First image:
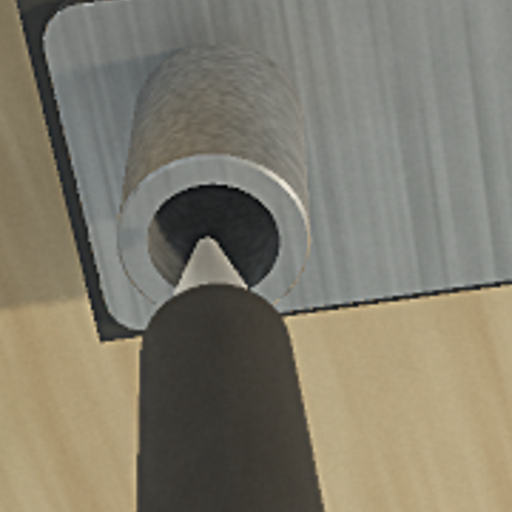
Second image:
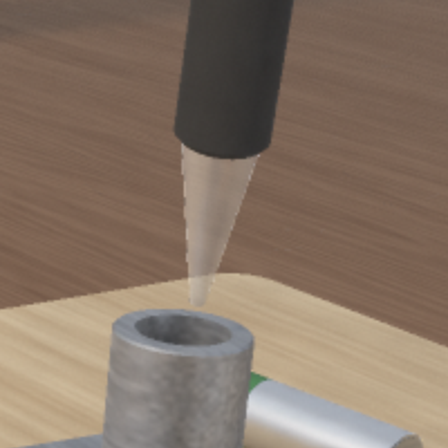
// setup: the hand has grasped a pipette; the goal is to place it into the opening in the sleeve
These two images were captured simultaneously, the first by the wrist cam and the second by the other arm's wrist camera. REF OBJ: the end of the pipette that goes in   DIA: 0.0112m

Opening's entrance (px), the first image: (213, 242)
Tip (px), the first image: (206, 247)
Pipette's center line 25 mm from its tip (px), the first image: (215, 346)
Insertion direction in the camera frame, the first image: [0.00, -0.40, 0.92]
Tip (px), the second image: (197, 302)
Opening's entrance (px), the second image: (183, 330)
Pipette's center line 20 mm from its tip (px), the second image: (215, 179)
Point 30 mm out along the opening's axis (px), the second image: (203, 130)
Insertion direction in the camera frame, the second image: [-0.09, 0.95, 0.31]
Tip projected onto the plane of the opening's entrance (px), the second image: (193, 335)
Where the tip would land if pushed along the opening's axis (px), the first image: (208, 223)
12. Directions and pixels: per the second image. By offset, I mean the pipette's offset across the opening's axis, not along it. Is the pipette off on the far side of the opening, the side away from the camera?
No
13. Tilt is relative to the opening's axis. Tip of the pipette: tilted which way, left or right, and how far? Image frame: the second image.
2° to the left
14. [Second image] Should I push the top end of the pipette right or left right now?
Left
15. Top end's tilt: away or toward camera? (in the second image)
toward
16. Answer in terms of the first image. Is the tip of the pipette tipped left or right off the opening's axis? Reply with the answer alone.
Left
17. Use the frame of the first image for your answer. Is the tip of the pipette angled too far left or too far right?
Too far left
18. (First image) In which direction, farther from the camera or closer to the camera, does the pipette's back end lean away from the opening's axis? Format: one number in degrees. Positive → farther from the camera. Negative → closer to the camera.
-12
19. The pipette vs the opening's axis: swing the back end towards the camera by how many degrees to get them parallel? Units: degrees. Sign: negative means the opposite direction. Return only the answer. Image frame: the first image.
-12
